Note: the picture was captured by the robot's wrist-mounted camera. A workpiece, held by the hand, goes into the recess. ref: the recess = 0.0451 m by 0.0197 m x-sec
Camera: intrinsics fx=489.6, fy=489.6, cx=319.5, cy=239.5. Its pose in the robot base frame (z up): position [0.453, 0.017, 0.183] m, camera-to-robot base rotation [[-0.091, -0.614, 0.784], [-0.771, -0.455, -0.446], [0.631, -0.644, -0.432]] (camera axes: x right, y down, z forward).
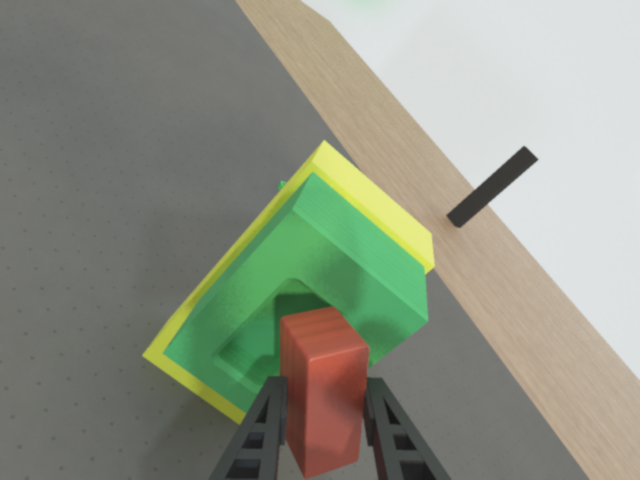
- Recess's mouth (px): (274, 339)
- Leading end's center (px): (306, 368)
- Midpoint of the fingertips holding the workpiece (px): (324, 390)
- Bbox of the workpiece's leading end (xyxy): [278, 305, 336, 428]
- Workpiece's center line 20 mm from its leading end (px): (332, 410)
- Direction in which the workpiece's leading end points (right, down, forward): [-0.41, -0.38, 0.83]
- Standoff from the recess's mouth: 7.0 mm
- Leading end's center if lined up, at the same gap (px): (269, 353)
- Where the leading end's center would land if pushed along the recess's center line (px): (310, 354)
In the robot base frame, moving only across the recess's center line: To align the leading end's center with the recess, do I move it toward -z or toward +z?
-z
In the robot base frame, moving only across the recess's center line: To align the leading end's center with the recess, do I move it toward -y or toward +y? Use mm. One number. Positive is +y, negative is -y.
11.8
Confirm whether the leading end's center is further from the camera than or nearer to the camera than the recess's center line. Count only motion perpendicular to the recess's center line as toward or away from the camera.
Further
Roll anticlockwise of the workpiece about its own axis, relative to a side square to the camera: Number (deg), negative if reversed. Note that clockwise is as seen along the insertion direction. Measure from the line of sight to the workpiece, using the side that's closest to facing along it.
-27
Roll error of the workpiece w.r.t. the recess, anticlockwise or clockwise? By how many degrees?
Anticlockwise, 37°
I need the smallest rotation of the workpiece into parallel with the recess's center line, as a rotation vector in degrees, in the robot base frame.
[-7, -21, -24]
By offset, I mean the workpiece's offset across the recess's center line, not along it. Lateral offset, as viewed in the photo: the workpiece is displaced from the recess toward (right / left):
Right
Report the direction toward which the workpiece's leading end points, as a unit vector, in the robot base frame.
[0.92, 0.12, -0.37]
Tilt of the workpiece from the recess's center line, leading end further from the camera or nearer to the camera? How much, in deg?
Further, 12°
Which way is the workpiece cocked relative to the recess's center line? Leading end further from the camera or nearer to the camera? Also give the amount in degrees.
Further, 12°
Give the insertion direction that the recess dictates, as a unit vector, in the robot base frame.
[0.95, -0.32, 0.00]
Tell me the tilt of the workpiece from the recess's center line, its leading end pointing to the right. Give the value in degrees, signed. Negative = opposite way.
-31
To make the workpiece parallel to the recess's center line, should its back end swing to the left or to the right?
Left
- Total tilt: 33°
